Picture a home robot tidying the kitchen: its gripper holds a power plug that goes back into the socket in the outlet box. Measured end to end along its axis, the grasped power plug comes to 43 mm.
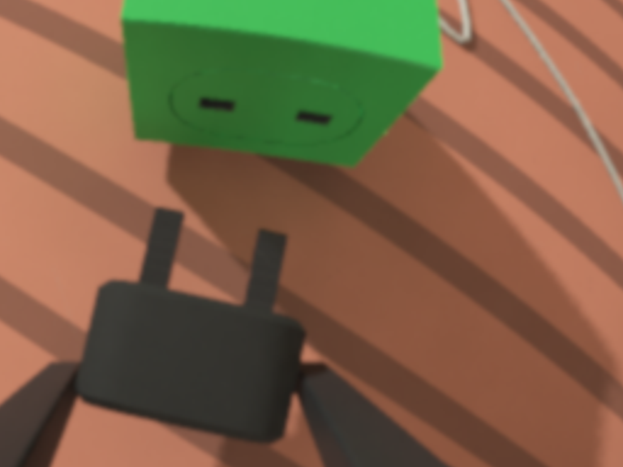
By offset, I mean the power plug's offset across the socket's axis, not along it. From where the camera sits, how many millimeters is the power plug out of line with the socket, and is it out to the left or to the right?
7.6 mm, to the left
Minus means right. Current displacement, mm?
7.6 mm
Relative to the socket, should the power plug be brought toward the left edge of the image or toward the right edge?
It should be brought toward the right edge.
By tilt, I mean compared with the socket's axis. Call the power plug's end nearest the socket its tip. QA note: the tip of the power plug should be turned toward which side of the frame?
Left
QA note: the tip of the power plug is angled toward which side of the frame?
Right
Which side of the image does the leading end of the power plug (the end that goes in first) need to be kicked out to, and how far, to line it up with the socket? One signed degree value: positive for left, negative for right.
7°
